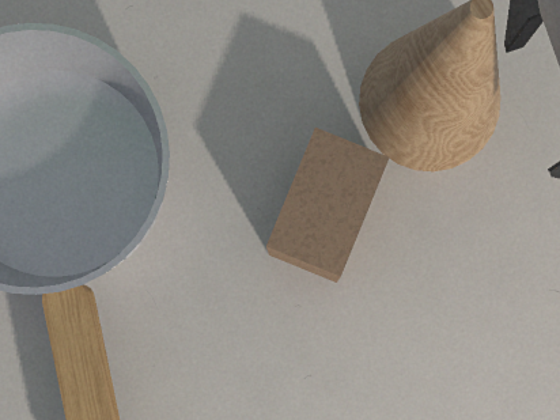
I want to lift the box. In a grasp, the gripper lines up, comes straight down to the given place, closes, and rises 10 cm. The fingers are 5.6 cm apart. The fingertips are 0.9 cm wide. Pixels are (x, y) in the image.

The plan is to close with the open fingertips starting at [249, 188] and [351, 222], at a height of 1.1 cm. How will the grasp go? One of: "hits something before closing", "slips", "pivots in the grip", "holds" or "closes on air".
hits something before closing
